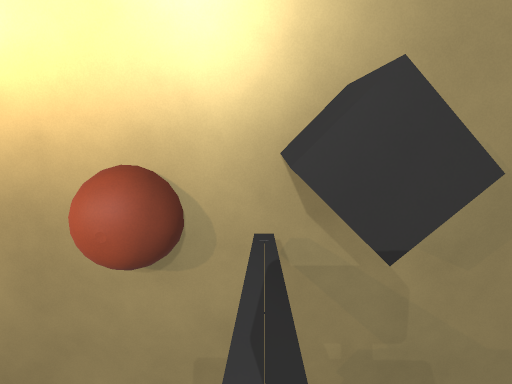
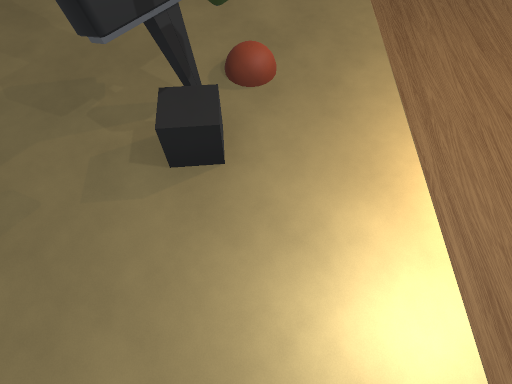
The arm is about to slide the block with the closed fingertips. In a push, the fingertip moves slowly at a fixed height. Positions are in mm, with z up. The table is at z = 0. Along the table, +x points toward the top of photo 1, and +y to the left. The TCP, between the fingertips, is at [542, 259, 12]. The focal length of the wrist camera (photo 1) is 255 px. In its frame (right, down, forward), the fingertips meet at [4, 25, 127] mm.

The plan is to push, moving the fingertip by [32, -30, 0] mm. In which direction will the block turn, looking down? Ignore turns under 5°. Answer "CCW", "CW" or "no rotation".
no rotation

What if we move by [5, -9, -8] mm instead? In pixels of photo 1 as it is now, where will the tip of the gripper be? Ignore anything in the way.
[282, 226]

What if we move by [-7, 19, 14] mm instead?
[221, 268]
